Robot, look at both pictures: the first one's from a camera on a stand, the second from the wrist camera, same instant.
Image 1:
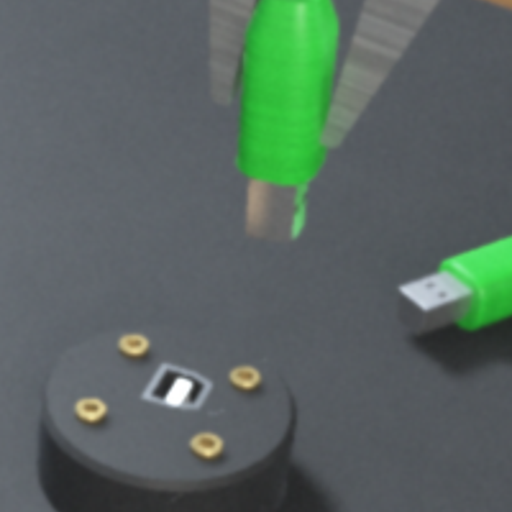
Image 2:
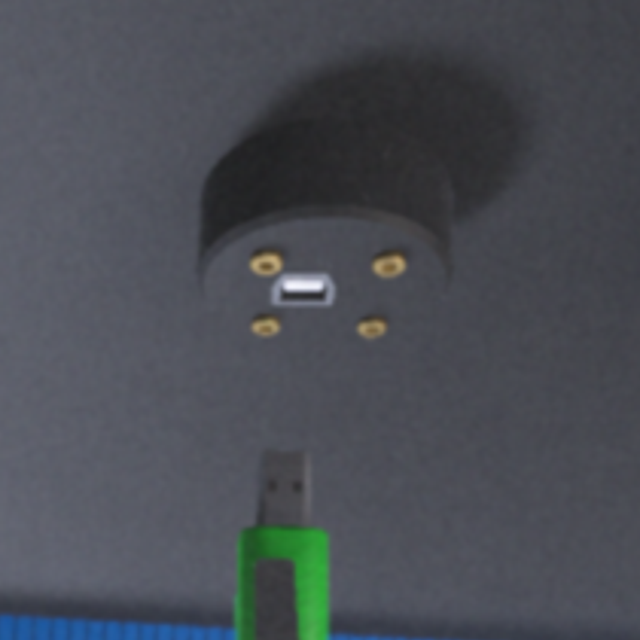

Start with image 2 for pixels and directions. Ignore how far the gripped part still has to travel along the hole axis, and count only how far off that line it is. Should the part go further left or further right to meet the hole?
right
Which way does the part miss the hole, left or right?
left
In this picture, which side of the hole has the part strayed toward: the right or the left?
It has strayed toward the left.
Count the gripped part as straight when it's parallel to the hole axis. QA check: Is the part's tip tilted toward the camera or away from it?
The tip is tilted 3° toward the camera.
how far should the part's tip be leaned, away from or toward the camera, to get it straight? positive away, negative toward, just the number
+3°
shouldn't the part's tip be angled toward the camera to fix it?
no
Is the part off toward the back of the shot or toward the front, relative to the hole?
Toward the front
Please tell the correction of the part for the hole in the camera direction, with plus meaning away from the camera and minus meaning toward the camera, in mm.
+12.3 mm
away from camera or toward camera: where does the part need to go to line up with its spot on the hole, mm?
away from camera, 12.3 mm
